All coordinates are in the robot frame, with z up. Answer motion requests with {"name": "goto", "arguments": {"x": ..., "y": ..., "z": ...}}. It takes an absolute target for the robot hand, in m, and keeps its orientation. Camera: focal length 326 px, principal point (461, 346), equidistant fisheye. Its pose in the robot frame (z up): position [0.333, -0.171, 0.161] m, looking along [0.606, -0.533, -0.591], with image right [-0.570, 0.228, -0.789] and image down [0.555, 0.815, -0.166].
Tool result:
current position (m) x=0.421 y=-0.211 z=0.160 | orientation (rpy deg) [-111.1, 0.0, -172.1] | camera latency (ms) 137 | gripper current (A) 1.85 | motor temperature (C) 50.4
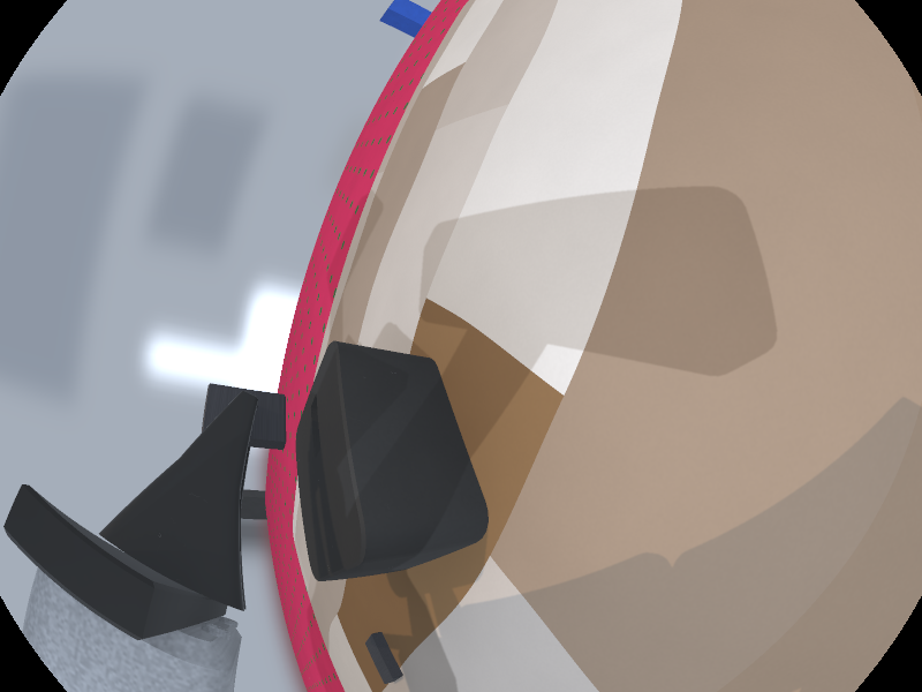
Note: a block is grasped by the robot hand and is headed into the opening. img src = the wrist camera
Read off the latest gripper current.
1.85 A
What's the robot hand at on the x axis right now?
0.421
